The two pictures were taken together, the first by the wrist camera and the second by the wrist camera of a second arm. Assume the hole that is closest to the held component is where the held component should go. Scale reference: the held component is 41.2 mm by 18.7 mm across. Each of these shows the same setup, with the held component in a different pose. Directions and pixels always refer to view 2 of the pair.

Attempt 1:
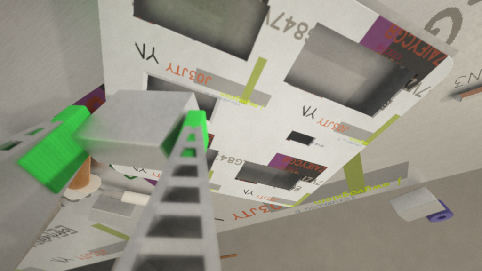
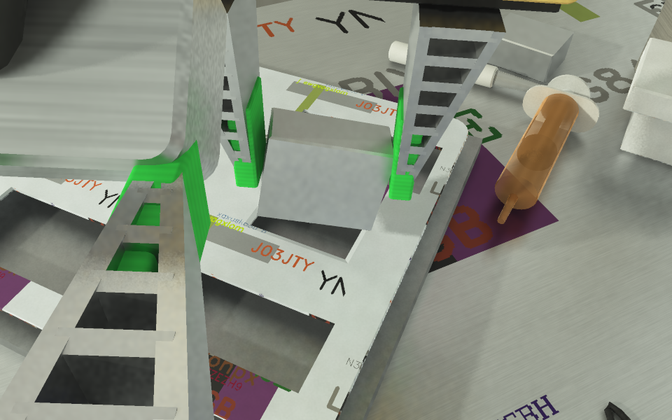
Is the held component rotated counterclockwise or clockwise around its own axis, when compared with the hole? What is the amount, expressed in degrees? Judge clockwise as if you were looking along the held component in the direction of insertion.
counterclockwise, 27 degrees
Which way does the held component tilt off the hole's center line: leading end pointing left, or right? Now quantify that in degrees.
left, 13 degrees
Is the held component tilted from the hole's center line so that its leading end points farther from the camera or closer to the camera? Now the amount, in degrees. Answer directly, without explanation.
closer, 6 degrees
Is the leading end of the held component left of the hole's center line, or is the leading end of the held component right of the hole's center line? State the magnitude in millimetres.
right, 2.9 mm
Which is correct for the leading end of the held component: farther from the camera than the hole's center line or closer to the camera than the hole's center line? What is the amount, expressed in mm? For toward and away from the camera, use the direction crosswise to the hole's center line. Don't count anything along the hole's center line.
closer, 7.9 mm
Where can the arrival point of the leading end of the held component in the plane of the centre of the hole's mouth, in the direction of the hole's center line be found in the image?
(315, 238)

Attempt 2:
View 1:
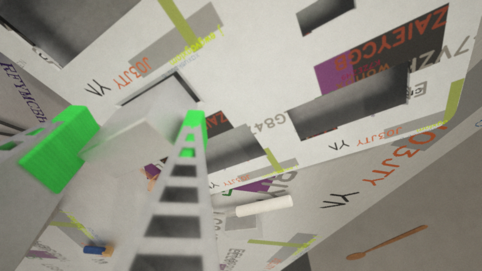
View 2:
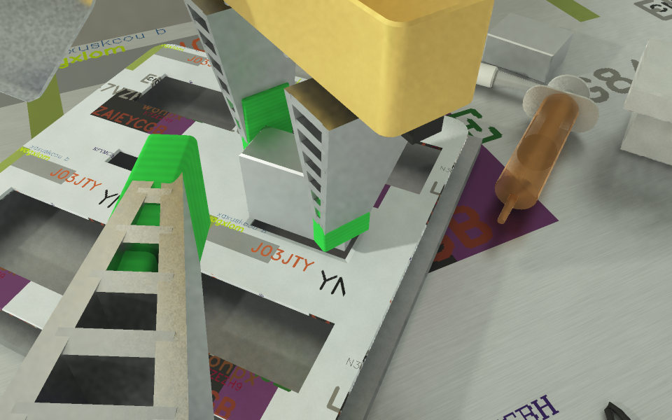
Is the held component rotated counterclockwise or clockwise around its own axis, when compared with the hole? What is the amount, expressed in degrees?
0 degrees
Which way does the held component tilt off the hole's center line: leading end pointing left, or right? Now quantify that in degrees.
0 degrees
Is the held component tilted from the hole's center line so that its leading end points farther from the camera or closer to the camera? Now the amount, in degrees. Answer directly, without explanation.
0 degrees
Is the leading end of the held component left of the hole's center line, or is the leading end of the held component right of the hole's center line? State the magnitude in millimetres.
left, 0.1 mm
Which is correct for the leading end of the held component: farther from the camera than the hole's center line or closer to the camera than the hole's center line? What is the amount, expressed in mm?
closer, 0.2 mm
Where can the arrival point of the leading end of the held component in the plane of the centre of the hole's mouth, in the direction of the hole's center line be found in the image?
(307, 223)

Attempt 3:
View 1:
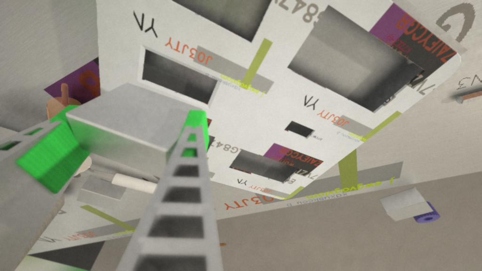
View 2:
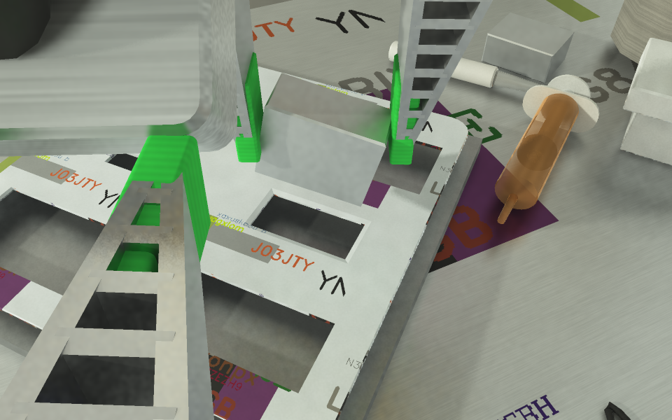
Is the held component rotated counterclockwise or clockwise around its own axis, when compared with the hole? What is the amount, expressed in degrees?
counterclockwise, 12 degrees
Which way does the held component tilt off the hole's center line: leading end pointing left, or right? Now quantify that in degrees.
left, 12 degrees
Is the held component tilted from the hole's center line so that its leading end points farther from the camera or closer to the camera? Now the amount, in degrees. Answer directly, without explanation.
farther, 7 degrees
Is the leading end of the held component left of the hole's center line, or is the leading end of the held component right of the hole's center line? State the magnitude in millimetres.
right, 3.6 mm
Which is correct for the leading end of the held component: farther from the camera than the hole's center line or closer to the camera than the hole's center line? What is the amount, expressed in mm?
farther, 6.6 mm
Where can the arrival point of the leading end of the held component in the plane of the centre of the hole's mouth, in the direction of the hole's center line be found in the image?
(315, 210)

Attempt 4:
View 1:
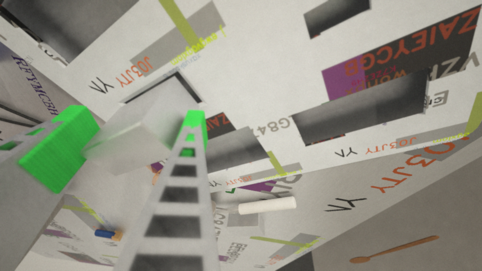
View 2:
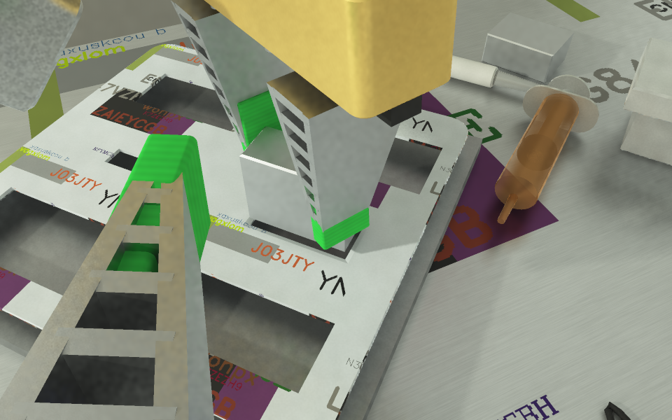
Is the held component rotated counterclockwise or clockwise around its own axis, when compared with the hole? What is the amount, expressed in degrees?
0 degrees
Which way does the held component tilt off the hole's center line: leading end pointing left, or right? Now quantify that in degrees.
0 degrees
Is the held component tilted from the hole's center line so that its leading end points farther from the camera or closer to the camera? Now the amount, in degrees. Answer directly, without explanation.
0 degrees
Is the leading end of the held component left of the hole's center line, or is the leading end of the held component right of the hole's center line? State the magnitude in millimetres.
left, 0.1 mm
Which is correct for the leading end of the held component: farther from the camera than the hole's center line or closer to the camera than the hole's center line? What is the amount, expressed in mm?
closer, 0.1 mm
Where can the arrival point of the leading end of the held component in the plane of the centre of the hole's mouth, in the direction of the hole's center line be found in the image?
(307, 223)

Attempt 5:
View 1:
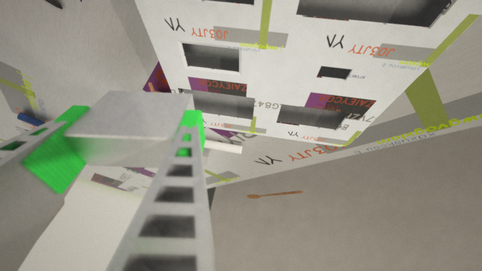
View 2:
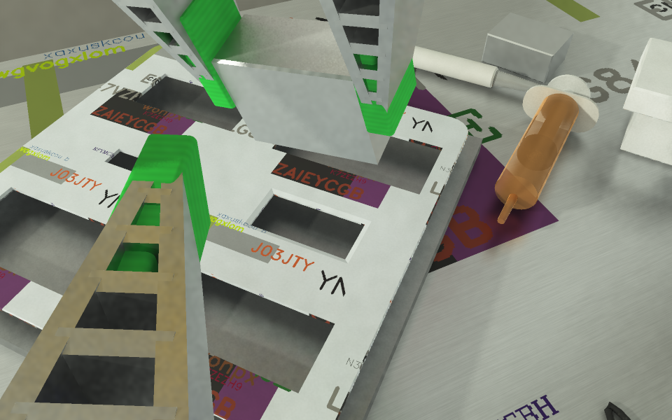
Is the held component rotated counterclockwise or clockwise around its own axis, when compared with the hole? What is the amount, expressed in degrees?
0 degrees
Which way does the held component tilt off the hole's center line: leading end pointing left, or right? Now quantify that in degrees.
right, 14 degrees
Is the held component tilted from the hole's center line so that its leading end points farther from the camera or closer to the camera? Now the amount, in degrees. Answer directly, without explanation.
farther, 9 degrees
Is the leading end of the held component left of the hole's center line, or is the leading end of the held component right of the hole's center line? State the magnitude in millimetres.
right, 7.9 mm
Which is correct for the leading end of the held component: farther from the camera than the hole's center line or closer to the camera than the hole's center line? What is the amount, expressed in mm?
closer, 14.5 mm
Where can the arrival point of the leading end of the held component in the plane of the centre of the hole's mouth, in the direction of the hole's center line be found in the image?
(328, 250)
